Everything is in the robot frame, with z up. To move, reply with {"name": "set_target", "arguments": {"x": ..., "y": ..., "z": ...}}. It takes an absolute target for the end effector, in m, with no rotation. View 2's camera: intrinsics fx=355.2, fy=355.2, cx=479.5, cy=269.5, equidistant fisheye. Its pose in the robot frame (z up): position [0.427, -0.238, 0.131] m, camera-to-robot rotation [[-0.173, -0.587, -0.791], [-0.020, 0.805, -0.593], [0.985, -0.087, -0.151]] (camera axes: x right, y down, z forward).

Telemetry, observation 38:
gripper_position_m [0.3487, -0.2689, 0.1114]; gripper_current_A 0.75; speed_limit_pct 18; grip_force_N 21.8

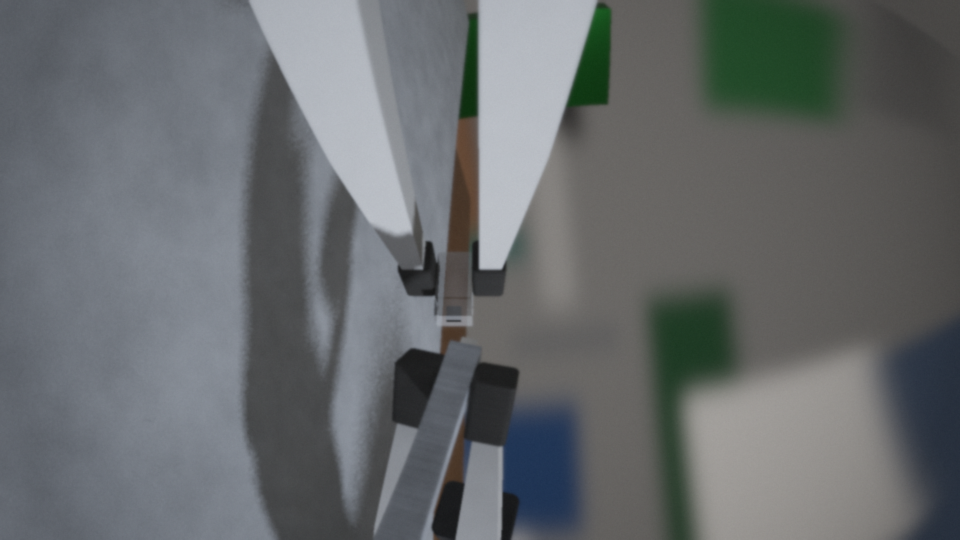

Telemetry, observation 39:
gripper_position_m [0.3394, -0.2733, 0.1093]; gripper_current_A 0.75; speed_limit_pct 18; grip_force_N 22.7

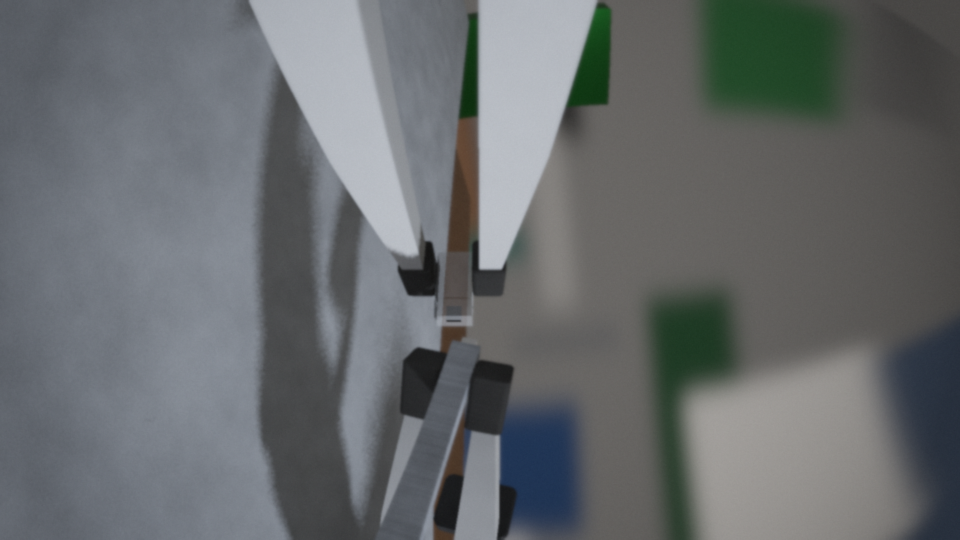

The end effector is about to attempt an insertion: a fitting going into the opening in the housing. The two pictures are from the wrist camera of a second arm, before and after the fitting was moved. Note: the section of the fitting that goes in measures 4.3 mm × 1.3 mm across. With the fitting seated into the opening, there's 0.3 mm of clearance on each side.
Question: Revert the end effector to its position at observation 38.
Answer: {"name": "set_target", "arguments": {"x": 0.3487, "y": -0.2689, "z": 0.1114}}

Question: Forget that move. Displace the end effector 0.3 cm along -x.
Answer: {"name": "set_target", "arguments": {"x": 0.3364, "y": -0.2733, "z": 0.1093}}

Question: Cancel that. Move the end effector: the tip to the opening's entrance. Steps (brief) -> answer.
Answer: Now at [0.3394, -0.2733, 0.1093]
Move by [-0.0057, -0.0099, -0.0069]
x: 0.3394 - 0.0057 = 0.3337
y: -0.2733 - 0.0099 = -0.2832
z: 0.1093 - 0.0069 = 0.1024
So: {"name": "set_target", "arguments": {"x": 0.3337, "y": -0.2832, "z": 0.1024}}
